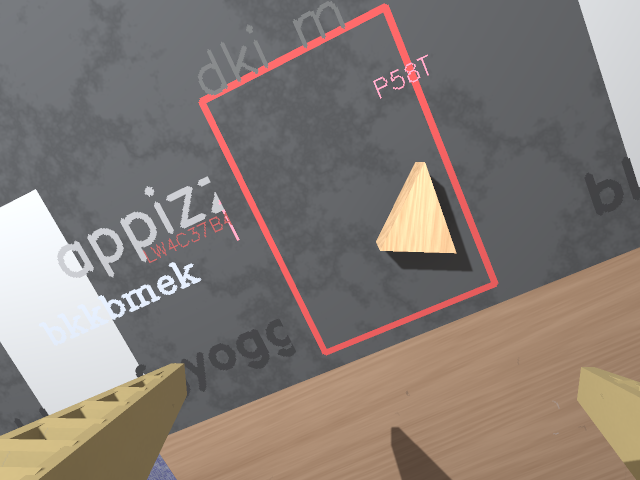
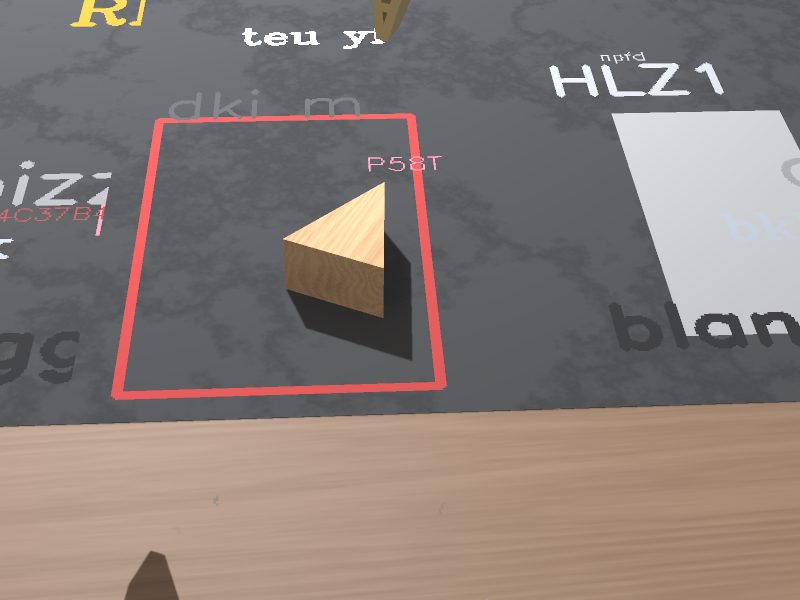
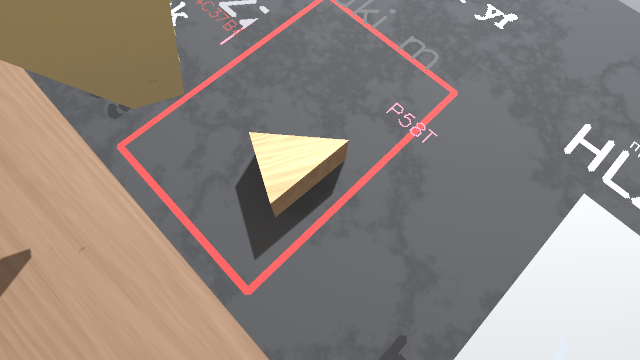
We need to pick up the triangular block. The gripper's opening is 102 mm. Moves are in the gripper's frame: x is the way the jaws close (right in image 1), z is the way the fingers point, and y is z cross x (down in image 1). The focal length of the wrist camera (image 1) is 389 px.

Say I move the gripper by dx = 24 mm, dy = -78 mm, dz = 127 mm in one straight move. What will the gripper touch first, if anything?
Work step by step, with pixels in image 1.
Path of the gripper's tip: (377, 381) to (401, 119)
Height above the table: 117 mm to -9 mm
After 141 mm, a finger hits the table at (507, 116).
Answer: The table

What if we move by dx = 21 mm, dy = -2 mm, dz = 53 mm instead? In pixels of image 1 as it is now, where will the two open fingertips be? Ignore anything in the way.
(288, 301) and (552, 302)
